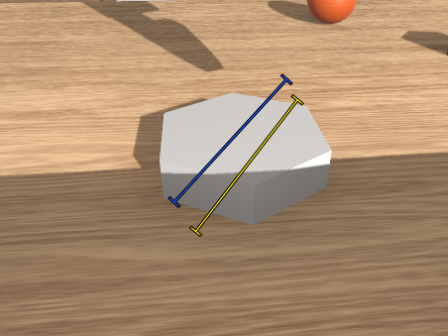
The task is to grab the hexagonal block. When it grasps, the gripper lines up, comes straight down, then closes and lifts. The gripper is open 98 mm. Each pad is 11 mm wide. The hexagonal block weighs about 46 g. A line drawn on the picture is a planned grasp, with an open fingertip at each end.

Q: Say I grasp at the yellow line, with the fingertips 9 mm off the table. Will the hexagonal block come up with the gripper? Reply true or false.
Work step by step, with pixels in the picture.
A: Open fingertips: (195, 231) and (297, 99)
Way in: clear.
The fingers overlap it by 7 mm from their tips.
Width at the pads: 59 mm
Once gripped, the pads press on it head-on.
Weight: about 46 g
Center of mass: (241, 148), 7 mm horizontally from the middle of where it's gripped
The pads can hold that.
Answer: true
